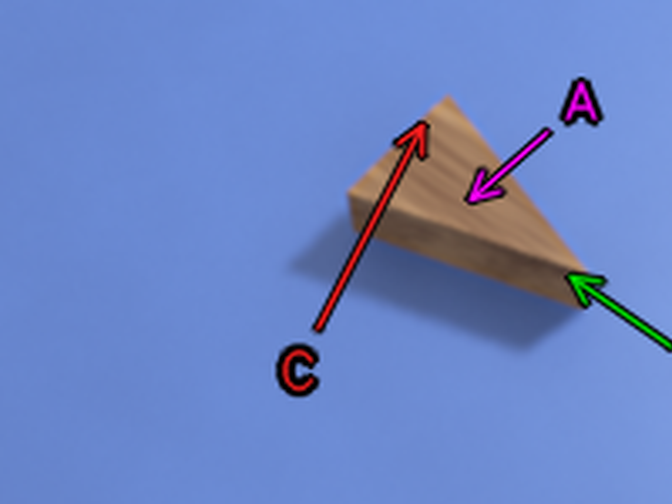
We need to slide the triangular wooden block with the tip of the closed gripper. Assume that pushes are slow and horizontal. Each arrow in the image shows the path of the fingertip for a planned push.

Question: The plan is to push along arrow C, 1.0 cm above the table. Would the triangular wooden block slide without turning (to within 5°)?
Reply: No

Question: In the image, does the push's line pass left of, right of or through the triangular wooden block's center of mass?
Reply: Left of it

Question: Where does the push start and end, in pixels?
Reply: From (318, 328) to (422, 125)
